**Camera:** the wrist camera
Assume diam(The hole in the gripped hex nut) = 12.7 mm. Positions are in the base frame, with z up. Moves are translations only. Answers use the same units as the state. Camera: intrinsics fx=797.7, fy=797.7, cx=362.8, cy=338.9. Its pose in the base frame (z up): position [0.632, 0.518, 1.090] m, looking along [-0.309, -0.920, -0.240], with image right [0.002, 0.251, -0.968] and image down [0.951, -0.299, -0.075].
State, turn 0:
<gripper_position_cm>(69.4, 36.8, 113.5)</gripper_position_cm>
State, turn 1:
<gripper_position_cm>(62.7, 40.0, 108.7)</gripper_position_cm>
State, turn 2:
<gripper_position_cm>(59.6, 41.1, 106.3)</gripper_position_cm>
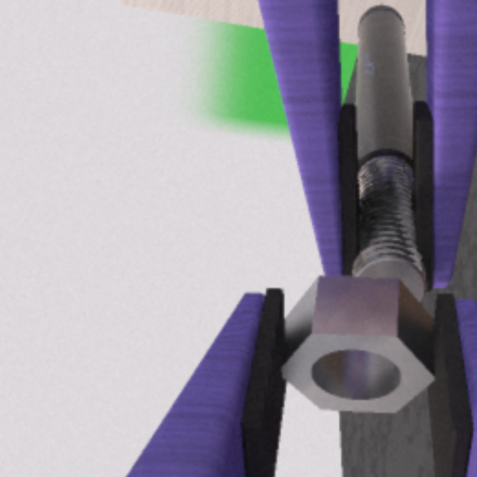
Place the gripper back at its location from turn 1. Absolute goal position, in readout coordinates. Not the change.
(62.7, 40.0, 108.7)
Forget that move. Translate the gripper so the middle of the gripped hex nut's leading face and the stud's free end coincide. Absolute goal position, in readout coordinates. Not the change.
(58.9, 40.6, 105.7)
